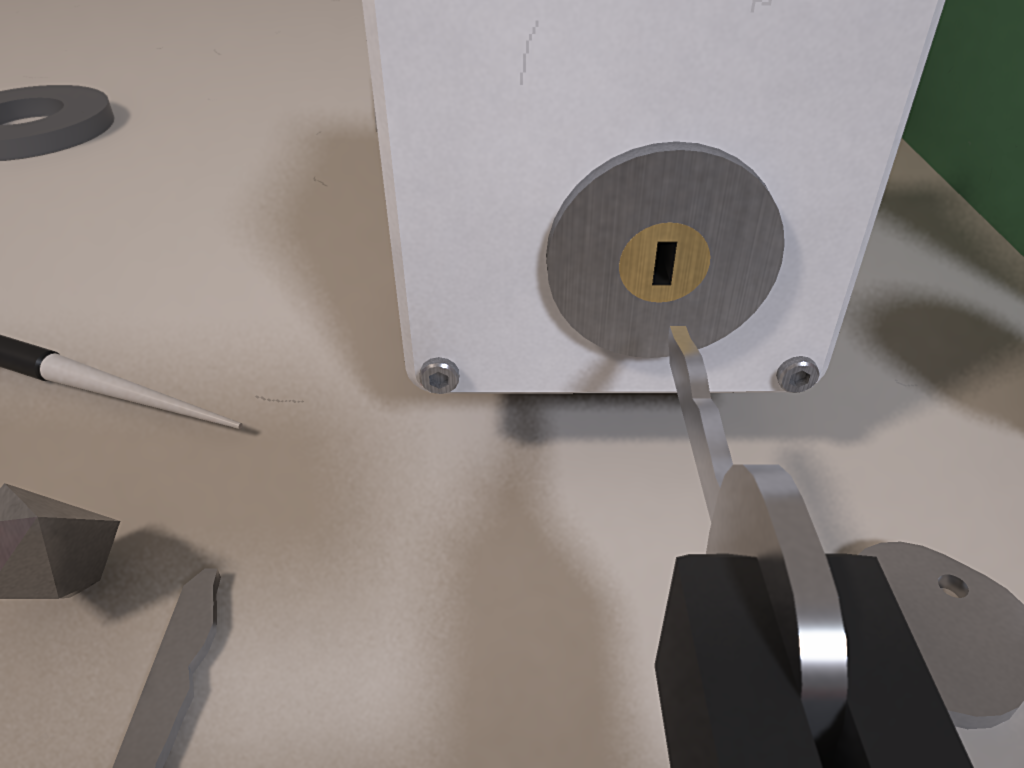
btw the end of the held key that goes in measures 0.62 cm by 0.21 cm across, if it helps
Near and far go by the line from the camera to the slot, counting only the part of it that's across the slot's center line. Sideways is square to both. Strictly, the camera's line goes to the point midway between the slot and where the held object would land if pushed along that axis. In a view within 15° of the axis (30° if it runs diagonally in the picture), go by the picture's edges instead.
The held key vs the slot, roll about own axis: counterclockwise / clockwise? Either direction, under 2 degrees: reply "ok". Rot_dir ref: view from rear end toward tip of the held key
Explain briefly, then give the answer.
Across its tip, its midline runs from (669, 331) to (685, 331)
Matched to the slot, that would run from (669, 331) to (685, 331)
So it's rolled about 0°
Answer: ok
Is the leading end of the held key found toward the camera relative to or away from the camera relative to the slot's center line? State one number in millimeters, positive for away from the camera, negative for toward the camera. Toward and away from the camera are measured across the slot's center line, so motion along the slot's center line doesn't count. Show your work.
Tip at (677, 331), slot at (664, 263)
Gap along the axis ≈ 7.5 mm
Pushed straight in, it lands at (668, 301)
Its miss has a component of 36.7 px away from the camera
Scale that way ≈ 6.16 px/mm
Offset = 36.7 / 6.16 = 6.0 mm
Answer: +6.0
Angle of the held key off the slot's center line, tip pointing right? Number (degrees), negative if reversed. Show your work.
Tip at (677, 331)
30 mm back along its center line: (726, 502)
If it were straight, that would be at (726, 502)
The difference has a component of 0.1 px left
At about 10.2 px/mm, that's 0.1 / 10.2 = 0.0 mm
Its rear end leans asin(0.0 / 30) = 0° that way
Answer: 0
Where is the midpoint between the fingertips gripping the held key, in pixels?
(752, 599)
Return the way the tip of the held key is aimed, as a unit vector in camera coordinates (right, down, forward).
[0.00, -0.63, 0.78]
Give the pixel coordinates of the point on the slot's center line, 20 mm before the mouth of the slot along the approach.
(691, 352)
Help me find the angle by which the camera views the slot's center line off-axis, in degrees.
32 degrees
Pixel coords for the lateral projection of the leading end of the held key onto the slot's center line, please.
(673, 293)
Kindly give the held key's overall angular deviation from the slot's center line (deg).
0 degrees
